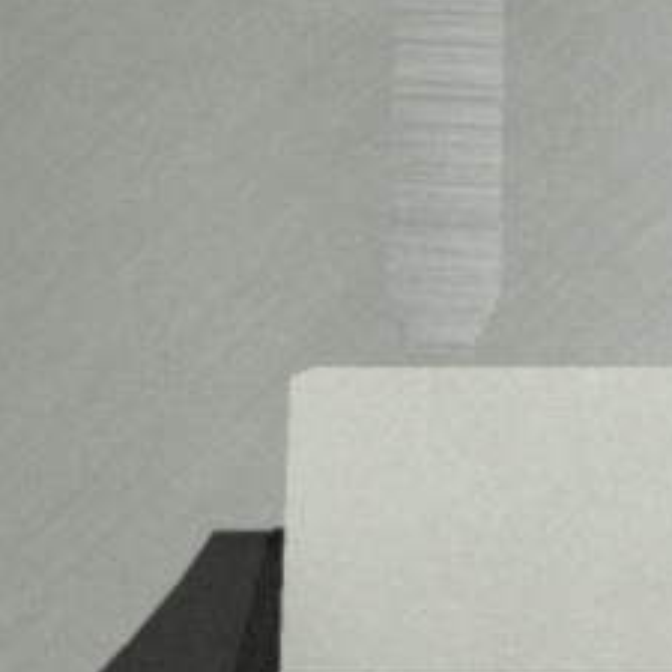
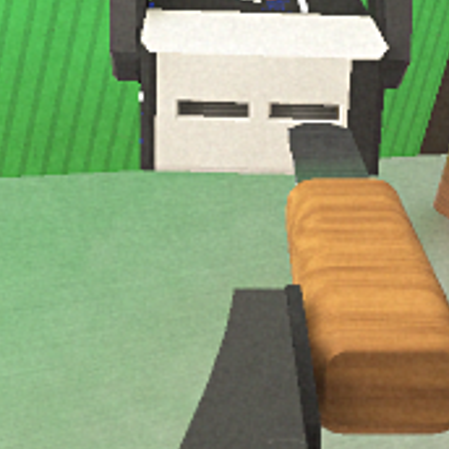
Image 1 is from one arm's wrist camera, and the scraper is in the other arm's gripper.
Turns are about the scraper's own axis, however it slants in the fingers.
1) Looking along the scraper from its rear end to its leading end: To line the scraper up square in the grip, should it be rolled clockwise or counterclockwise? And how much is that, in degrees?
0°
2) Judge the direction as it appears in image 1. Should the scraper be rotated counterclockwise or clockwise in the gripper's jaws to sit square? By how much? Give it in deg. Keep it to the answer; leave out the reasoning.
0°
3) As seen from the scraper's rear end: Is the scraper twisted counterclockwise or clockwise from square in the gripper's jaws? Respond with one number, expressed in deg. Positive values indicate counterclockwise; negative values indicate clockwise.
0
